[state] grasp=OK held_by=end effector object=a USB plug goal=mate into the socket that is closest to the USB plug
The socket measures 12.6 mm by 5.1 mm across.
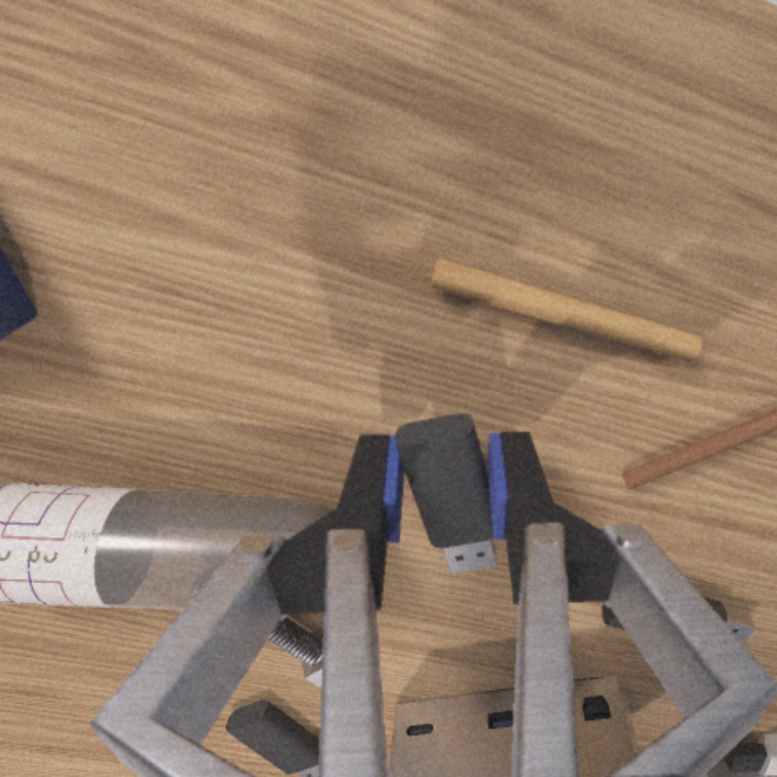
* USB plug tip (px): (473, 563)
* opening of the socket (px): (507, 718)
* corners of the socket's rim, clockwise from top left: (487, 713), (525, 708), (527, 724), (487, 729)
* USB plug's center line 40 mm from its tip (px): (439, 447)
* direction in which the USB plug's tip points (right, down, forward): [0.17, 0.79, 0.58]
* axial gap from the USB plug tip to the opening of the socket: 72.8 mm
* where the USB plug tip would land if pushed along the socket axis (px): (513, 719)
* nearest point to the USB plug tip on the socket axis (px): (465, 562)
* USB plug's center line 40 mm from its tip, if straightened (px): (441, 437)

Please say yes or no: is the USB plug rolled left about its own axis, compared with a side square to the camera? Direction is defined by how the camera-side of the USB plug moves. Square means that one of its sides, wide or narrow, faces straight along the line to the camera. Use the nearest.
yes

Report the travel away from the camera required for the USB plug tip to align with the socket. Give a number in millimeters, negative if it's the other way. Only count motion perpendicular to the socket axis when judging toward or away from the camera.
+0.9

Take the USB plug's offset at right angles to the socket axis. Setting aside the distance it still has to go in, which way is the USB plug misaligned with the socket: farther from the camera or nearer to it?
Nearer

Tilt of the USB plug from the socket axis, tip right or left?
right

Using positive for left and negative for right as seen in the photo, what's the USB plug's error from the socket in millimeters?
-2.0 mm

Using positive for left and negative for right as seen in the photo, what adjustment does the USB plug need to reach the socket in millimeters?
+2.0 mm

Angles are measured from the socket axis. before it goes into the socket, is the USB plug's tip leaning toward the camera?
no

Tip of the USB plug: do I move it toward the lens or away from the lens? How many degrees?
Toward the lens, 4°
